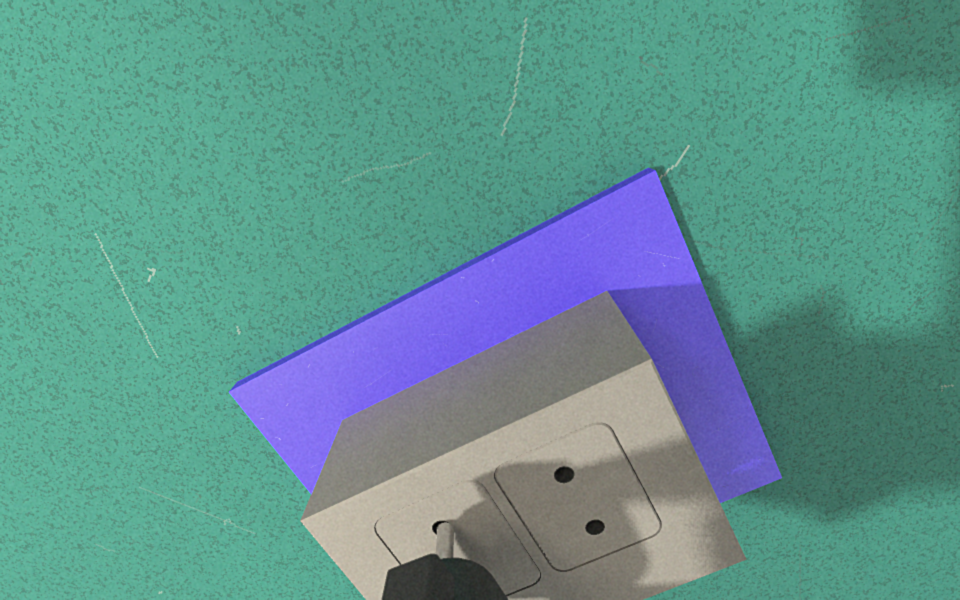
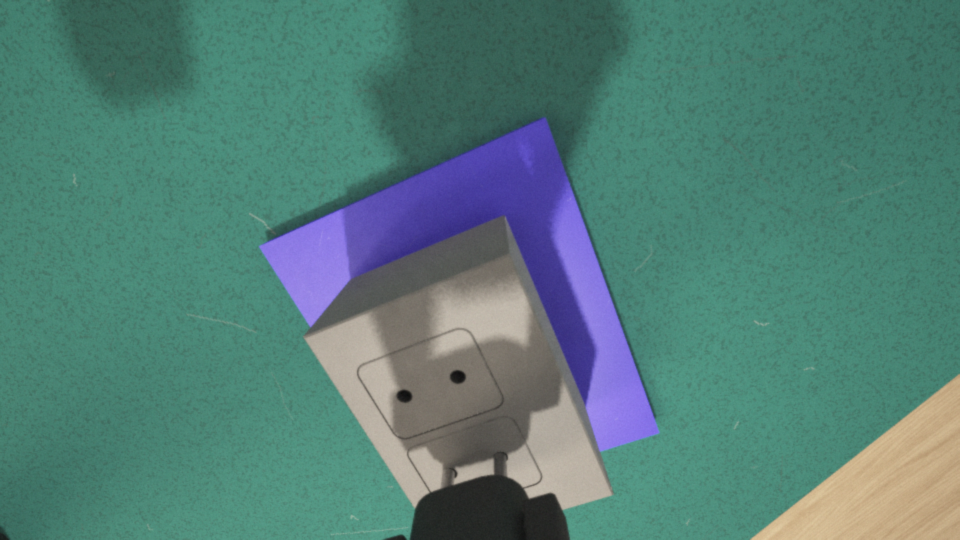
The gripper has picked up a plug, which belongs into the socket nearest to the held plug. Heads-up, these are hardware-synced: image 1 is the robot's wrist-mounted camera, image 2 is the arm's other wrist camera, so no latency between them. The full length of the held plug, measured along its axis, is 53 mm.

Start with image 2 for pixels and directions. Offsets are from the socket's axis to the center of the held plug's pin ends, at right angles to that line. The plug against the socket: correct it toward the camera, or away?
away
